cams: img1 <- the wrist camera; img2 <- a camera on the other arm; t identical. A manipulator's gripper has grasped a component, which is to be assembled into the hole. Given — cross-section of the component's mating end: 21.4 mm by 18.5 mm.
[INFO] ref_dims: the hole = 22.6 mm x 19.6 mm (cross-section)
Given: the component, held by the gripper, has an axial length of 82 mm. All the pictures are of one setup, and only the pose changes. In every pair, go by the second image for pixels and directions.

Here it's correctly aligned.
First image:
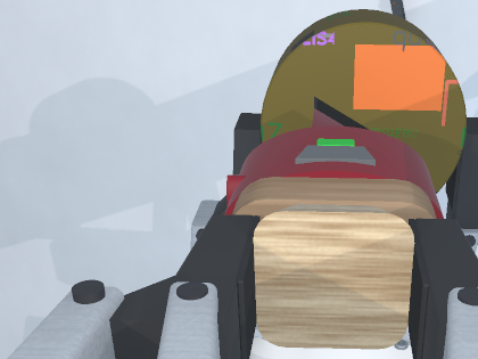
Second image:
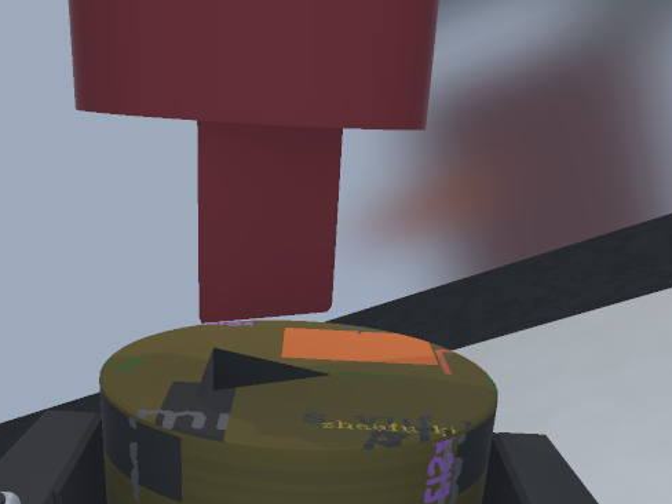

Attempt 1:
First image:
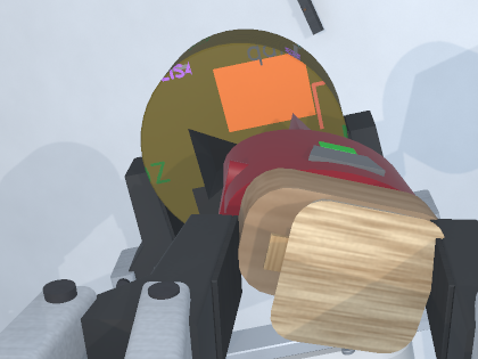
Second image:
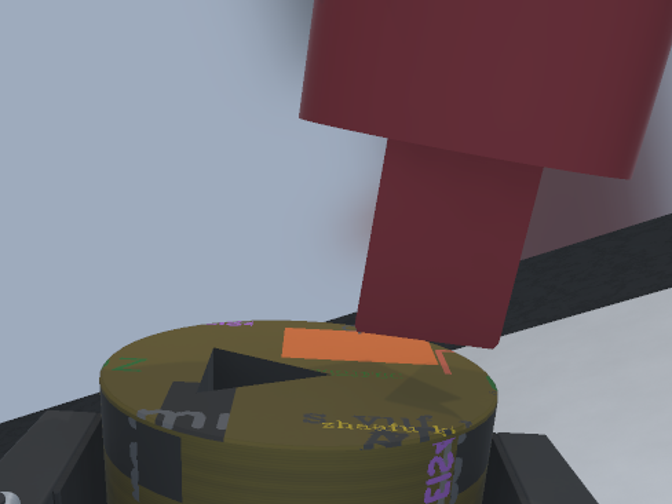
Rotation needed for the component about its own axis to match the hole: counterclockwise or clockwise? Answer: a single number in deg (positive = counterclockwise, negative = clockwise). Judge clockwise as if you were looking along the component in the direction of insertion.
+25
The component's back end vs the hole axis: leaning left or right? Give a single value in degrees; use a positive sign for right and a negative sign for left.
+6
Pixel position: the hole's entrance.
[248, 370]
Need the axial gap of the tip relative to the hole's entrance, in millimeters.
7.9 mm

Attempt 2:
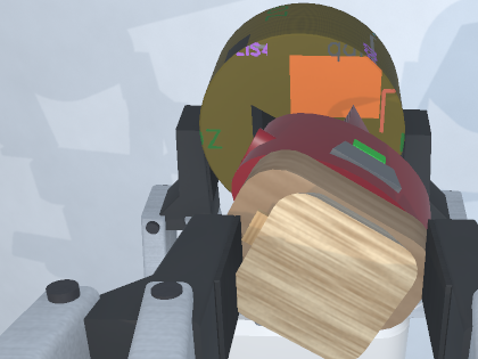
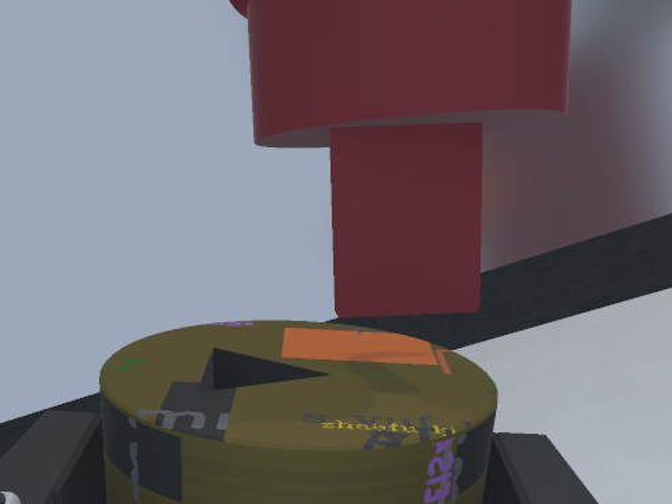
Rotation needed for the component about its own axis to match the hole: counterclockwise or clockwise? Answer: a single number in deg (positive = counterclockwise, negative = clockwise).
+28
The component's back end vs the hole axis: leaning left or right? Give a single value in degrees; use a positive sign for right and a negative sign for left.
-5
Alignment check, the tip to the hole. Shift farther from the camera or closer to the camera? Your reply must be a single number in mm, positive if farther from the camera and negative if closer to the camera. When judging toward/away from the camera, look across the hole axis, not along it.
-4.0
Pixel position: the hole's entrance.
[248, 370]
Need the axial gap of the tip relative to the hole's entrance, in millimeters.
9.5 mm

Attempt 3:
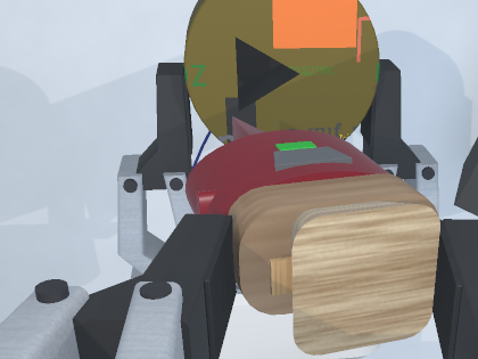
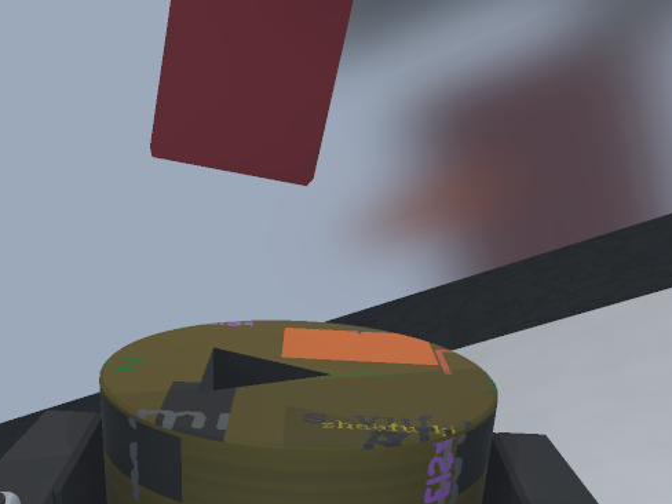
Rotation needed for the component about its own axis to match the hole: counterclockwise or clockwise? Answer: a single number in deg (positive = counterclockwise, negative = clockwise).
0
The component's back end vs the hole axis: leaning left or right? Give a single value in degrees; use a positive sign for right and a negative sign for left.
+10
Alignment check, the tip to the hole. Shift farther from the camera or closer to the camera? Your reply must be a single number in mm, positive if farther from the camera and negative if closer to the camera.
+14.2
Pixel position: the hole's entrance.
[248, 370]
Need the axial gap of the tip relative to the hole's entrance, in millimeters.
31.0 mm

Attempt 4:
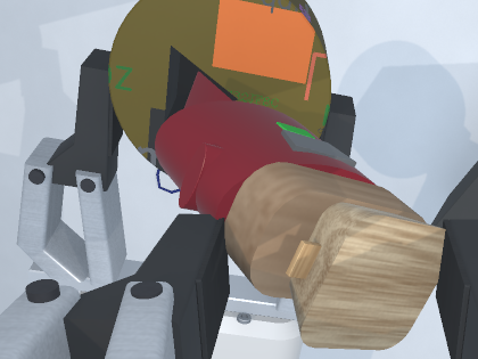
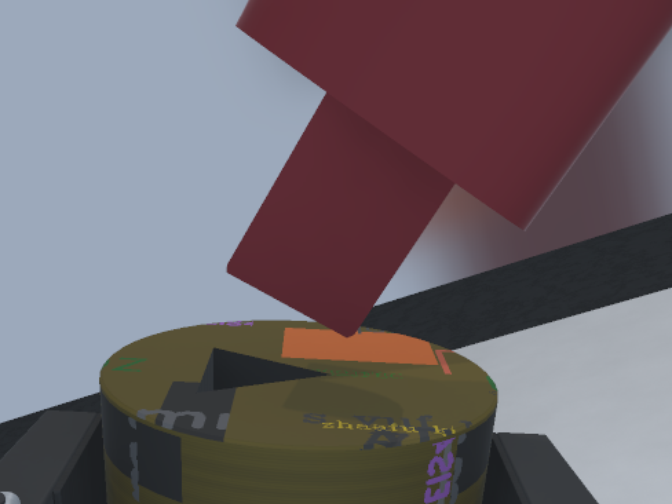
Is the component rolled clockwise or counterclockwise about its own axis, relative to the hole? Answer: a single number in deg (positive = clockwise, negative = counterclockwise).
+16
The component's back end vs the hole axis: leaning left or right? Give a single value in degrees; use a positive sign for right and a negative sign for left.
+29
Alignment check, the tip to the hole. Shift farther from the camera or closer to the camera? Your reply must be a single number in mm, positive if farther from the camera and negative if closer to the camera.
+1.8
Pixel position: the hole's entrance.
[248, 370]
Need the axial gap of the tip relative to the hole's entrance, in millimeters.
12.8 mm

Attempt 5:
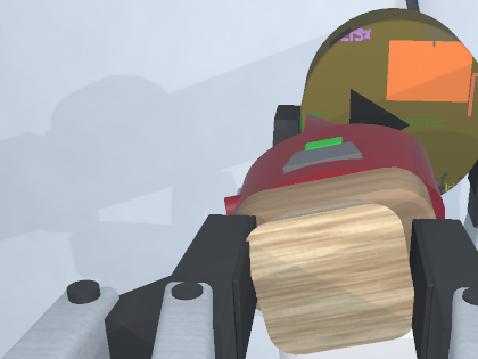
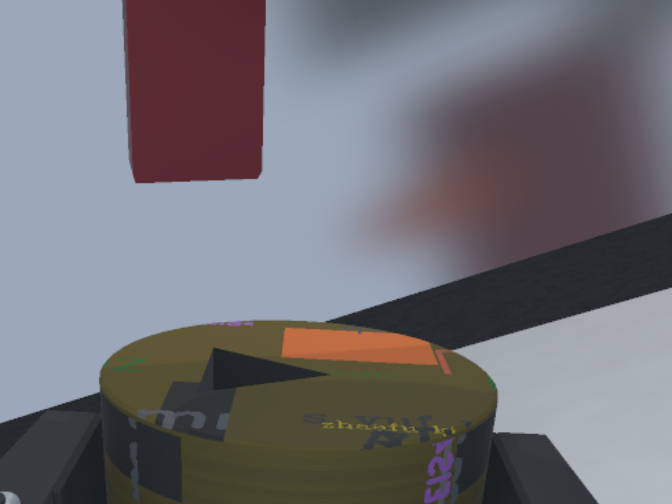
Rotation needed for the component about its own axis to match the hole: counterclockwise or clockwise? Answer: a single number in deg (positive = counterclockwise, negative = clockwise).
-12
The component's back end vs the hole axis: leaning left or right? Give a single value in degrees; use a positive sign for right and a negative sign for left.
0
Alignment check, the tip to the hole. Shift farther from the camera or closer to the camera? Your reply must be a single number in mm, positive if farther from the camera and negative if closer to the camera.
-2.8
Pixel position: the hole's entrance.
[248, 370]
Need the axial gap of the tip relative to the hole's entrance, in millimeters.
27.5 mm
